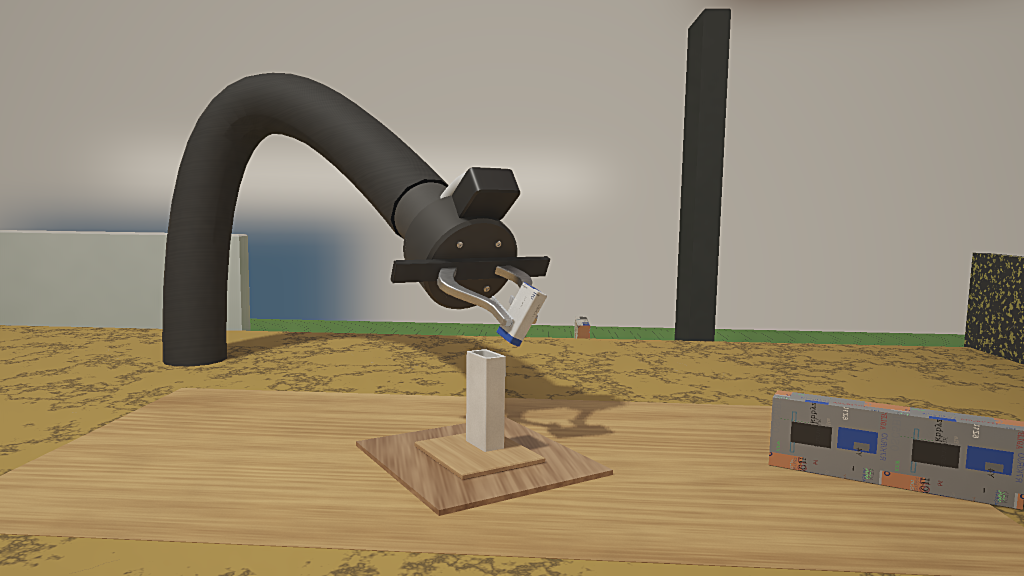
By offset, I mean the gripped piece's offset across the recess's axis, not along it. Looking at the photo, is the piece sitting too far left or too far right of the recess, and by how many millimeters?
Too far right, 14.7 mm

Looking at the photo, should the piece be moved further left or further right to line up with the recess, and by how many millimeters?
Further left, 14.7 mm

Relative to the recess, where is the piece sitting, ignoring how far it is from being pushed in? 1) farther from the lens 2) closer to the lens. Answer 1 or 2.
1

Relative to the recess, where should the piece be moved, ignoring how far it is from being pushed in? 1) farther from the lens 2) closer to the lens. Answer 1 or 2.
2

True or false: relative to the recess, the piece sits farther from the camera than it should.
True

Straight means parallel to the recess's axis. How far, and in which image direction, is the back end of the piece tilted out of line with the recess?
28° to the right

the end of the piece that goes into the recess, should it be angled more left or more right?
right

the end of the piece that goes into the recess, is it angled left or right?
left
